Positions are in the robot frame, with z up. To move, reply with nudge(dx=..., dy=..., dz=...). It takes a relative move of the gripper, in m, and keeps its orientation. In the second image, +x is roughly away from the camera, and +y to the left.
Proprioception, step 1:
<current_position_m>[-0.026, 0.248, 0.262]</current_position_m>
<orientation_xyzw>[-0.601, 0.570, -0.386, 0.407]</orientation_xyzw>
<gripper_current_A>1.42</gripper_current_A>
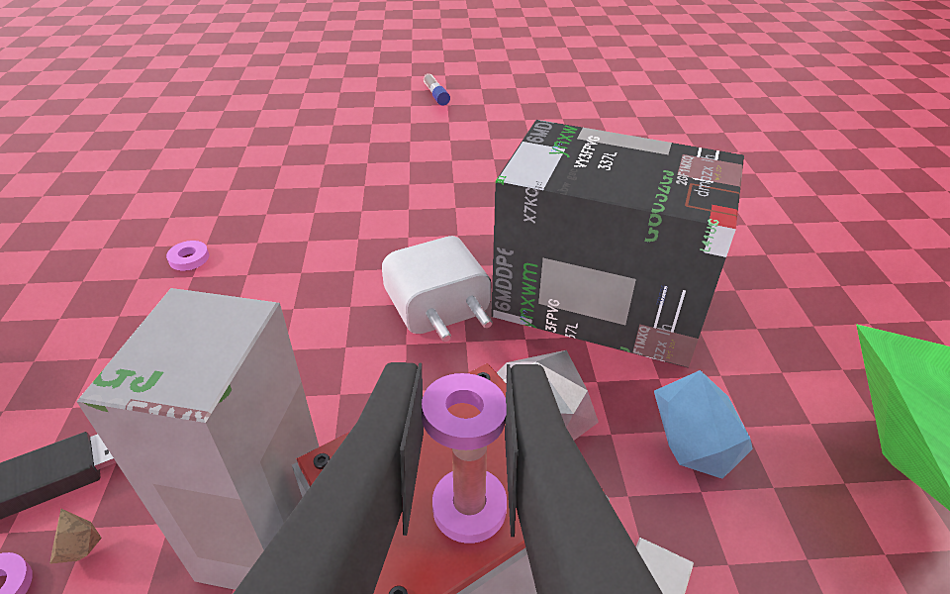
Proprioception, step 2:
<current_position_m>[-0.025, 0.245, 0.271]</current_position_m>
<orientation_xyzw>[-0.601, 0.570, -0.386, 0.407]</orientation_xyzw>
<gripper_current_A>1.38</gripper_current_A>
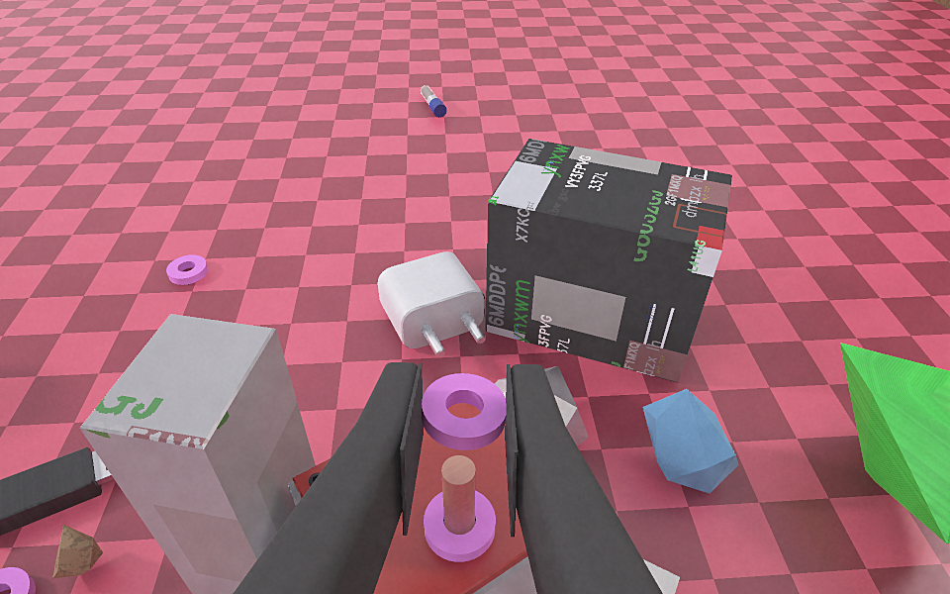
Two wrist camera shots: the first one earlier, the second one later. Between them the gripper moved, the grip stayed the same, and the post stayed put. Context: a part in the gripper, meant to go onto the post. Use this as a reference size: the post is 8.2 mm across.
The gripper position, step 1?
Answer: [-0.026, 0.248, 0.262]
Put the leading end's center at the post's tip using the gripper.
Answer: nudge(dx=-0.004, dy=0.001, dz=-0.016)
